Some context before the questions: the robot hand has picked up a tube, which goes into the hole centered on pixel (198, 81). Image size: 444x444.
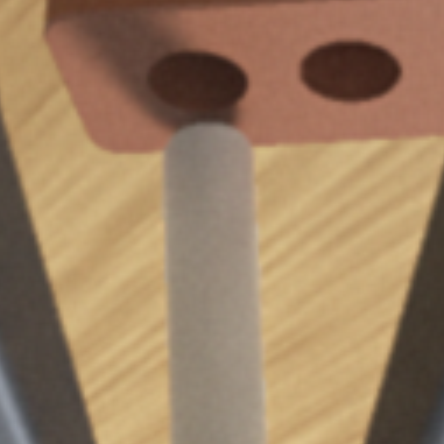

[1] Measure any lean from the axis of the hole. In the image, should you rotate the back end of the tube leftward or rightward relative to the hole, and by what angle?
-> Leftward, 5°
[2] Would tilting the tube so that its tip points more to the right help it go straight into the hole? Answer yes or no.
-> yes
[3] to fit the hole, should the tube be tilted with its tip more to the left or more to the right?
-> right
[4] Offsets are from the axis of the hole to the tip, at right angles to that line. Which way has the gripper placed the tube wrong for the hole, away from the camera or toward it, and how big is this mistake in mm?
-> Away from the camera, 7.0 mm.
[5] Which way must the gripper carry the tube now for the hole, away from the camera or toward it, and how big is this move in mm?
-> Toward the camera, 7.0 mm.
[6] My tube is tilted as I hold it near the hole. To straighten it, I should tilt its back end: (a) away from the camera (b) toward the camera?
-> a
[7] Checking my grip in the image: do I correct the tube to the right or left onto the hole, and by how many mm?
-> Left, 1.4 mm
